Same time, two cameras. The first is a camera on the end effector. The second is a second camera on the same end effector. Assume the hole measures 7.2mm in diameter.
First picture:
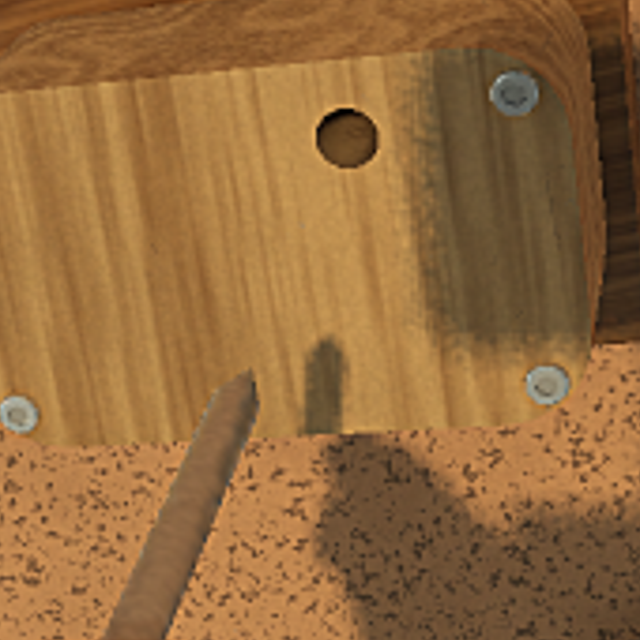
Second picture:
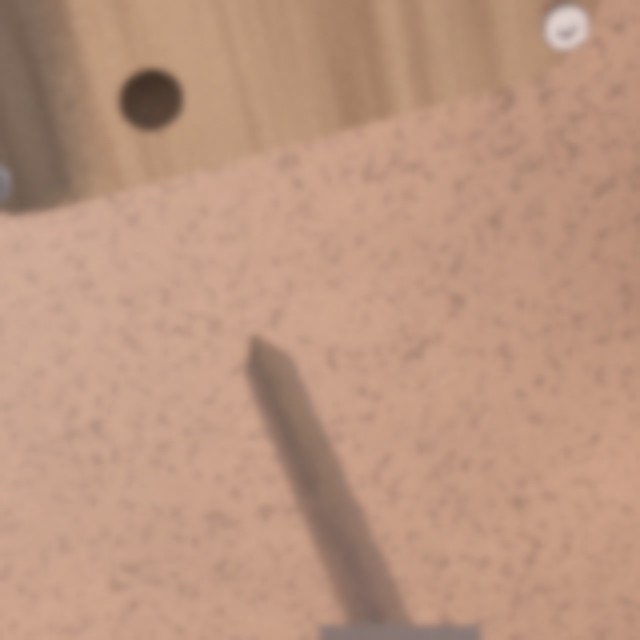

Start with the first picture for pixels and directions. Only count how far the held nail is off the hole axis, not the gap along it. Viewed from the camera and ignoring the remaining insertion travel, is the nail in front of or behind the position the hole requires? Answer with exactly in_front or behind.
behind
